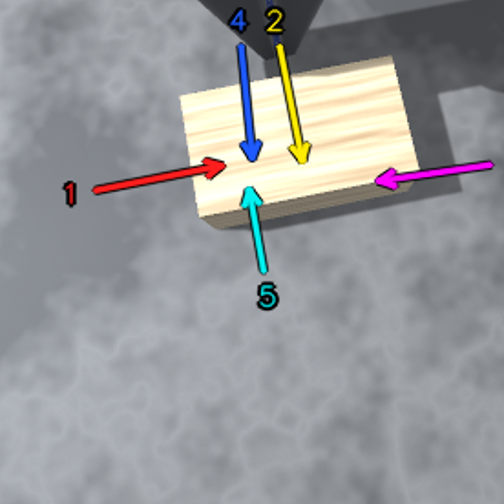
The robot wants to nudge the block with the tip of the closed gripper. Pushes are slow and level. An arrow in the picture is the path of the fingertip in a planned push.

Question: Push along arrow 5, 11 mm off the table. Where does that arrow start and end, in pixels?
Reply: From [263, 270] to [249, 189]

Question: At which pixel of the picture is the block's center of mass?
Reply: [299, 146]

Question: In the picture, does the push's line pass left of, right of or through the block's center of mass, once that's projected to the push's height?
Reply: Left of it

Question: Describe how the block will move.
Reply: It slides, and turns clockwise by about 20° (seen from above).
